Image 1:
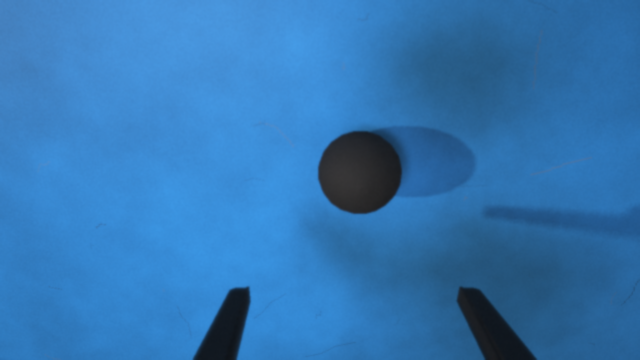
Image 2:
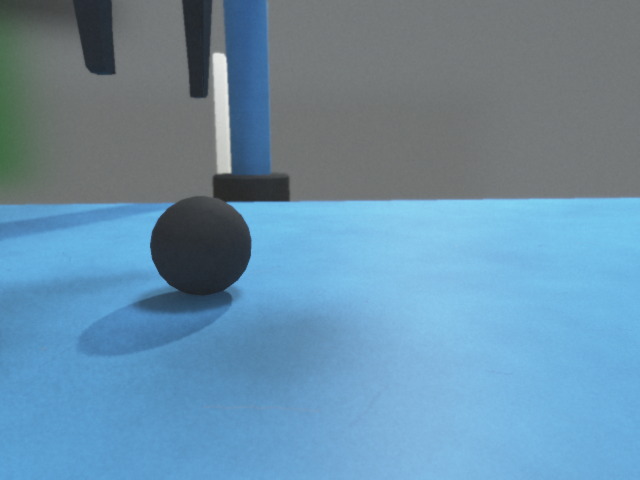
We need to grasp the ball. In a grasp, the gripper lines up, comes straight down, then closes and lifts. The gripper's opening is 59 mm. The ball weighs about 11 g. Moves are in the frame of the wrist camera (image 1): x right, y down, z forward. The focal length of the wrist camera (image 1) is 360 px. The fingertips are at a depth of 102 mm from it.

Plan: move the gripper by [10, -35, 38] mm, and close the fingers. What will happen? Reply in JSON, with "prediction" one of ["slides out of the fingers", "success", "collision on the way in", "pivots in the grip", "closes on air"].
{"prediction": "success"}

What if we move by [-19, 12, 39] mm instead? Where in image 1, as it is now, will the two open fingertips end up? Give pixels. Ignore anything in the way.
[220, 291] and [370, 291]

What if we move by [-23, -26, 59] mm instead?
[223, 194] and [355, 194]

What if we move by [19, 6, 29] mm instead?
[316, 285] and [478, 285]

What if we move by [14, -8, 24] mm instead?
[304, 249] and [472, 249]
